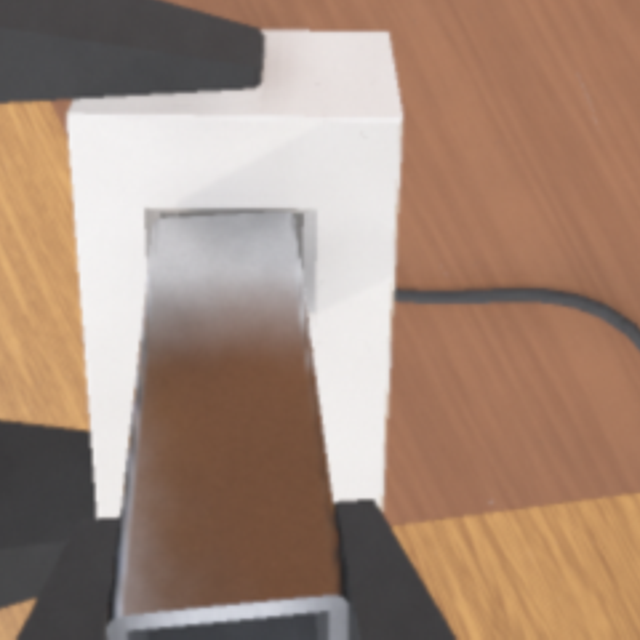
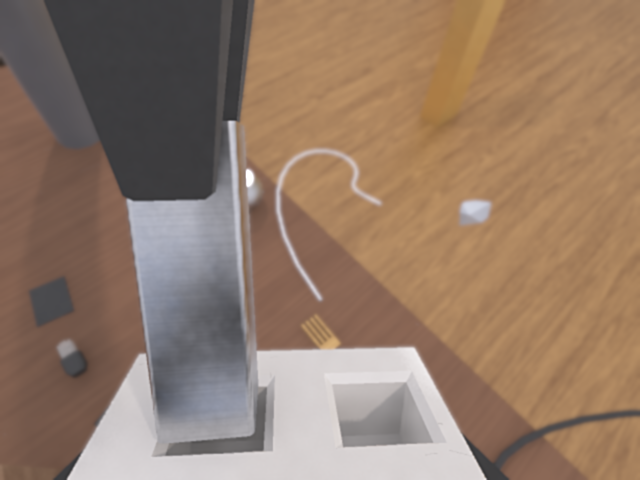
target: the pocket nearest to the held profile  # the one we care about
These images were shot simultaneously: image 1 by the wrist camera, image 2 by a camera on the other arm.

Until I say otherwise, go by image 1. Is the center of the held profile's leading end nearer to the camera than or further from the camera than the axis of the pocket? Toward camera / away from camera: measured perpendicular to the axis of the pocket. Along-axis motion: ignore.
Nearer

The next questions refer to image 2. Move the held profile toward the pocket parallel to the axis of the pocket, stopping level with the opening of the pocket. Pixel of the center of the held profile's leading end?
(213, 412)

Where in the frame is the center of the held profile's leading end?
(213, 408)

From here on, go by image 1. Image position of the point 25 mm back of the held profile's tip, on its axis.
(227, 394)

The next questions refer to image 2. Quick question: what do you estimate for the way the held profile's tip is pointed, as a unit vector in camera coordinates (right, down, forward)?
[0.01, 0.97, 0.24]

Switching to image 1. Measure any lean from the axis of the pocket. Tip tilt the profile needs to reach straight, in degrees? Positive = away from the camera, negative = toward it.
-3°

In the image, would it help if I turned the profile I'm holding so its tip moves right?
Yes

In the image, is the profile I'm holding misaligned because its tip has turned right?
No

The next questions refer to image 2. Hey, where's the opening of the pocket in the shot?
(221, 410)

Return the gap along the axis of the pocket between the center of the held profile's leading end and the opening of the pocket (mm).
1.4

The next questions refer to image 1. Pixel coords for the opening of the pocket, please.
(231, 280)

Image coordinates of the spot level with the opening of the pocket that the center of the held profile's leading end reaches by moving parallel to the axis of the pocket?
(226, 270)

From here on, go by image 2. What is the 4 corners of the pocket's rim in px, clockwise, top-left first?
(186, 382), (267, 380), (263, 443), (164, 448)

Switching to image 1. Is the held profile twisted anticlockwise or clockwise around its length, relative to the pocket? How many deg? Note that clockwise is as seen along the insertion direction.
1° anticlockwise

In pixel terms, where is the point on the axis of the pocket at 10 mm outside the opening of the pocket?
(226, 325)

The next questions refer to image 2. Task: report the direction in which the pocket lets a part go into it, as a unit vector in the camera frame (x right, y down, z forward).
[-0.04, 0.95, 0.32]

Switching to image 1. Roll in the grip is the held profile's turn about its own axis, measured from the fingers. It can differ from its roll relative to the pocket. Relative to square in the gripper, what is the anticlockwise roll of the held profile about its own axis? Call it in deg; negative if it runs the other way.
1

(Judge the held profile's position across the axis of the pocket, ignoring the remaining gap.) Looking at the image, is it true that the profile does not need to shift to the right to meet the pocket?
No

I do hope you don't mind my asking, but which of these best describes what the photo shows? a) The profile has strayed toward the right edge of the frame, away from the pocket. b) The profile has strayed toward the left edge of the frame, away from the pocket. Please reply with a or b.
b

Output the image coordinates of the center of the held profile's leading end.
(226, 276)

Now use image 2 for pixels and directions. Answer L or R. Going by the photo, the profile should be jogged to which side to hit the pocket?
R

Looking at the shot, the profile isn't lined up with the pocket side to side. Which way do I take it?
Right

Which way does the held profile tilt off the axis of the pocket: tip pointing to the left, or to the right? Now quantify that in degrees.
1° right

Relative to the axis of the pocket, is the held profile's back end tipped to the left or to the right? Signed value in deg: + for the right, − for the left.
-1
